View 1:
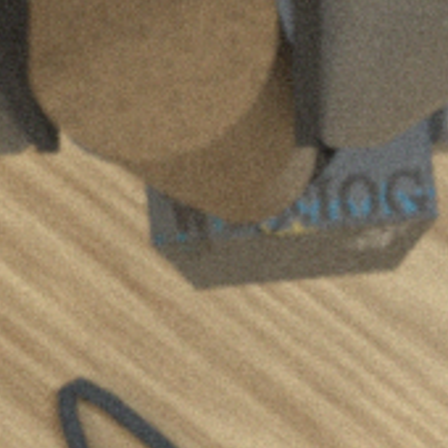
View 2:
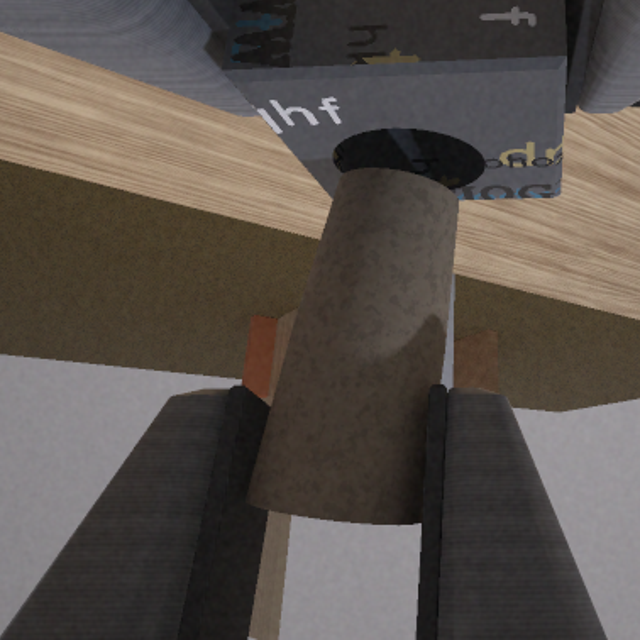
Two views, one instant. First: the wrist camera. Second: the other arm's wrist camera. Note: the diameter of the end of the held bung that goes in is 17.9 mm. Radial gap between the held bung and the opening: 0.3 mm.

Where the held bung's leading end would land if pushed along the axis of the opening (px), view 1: [246, 158]
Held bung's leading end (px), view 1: [245, 153]

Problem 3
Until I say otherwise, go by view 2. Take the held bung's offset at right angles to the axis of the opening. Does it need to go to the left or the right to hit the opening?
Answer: right

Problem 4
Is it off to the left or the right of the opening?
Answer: left
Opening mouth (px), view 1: [261, 117]
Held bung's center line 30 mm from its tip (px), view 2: [350, 437]
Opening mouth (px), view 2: [410, 164]
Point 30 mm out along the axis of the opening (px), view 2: [397, 418]
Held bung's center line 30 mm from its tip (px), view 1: [174, 64]
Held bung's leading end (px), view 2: [399, 194]
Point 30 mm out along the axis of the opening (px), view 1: [248, 17]

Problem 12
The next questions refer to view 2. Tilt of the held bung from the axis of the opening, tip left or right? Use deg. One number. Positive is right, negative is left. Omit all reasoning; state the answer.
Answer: 7.7

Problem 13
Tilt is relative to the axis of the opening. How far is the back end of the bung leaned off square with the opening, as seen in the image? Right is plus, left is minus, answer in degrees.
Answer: -7.7°

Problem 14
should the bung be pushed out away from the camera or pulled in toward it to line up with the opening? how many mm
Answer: pulled in toward the camera, 5 mm

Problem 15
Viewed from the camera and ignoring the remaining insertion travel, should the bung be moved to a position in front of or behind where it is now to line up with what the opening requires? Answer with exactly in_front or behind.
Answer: in_front
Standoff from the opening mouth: 2 mm
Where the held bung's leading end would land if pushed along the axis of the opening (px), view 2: [400, 179]

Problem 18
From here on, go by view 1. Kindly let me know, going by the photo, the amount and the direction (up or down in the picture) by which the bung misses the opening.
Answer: Down, 5 mm

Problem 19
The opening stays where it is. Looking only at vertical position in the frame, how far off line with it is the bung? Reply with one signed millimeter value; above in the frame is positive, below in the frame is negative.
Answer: -5 mm
